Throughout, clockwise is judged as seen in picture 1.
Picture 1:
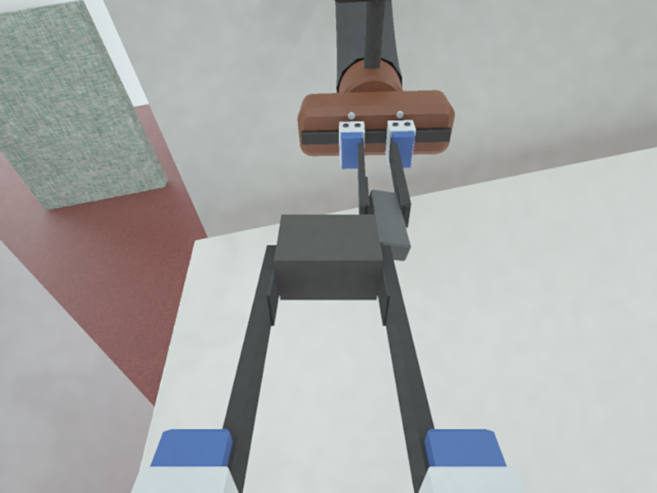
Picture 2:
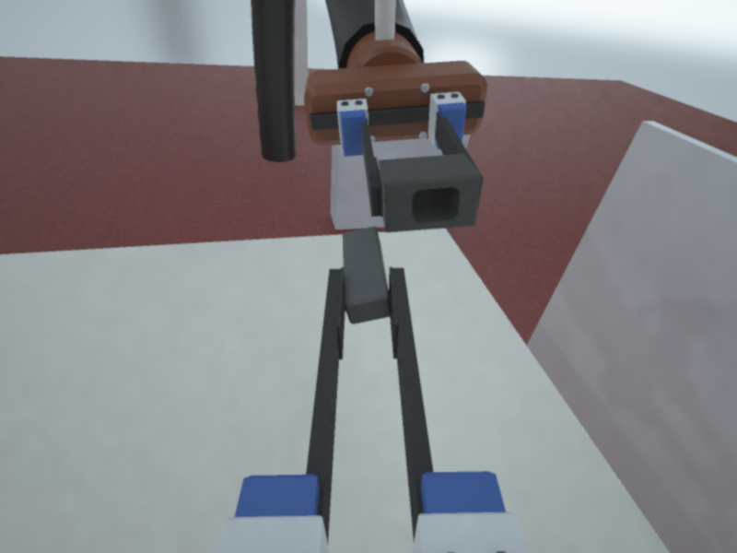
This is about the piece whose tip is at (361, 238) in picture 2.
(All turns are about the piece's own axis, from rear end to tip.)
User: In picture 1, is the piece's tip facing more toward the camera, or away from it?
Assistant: toward
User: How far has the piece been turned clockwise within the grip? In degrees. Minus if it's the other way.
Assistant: +11.9
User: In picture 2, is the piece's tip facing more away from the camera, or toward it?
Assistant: away
